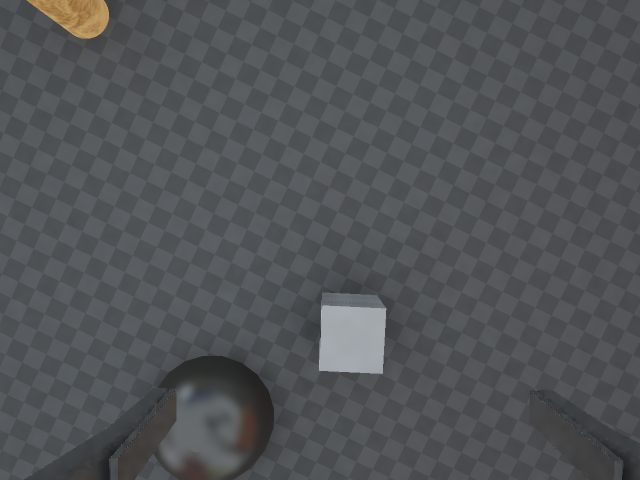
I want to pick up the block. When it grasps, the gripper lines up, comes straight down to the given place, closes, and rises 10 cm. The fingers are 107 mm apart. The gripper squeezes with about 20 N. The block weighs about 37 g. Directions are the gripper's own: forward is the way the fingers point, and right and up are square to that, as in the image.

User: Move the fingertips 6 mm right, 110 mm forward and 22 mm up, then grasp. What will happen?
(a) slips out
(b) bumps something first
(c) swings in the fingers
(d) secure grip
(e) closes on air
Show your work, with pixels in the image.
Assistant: Open fingertips: (249, 282) and (451, 283)
Their height above the table: 22 mm
Way in: clear.
Between the pads: nothing. They close 3 mm to the side of it.
Answer: e

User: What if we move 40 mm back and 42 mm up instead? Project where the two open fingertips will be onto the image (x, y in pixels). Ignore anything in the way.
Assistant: (120, 284) and (612, 286)

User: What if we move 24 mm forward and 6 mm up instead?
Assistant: (196, 361) and (500, 362)

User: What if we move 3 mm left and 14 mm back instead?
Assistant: (150, 423) and (539, 425)

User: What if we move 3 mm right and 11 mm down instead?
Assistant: (188, 441) and (539, 442)

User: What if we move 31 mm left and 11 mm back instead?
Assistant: (52, 419) and (434, 421)

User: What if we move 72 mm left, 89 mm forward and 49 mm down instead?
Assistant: (85, 430) and (301, 431)
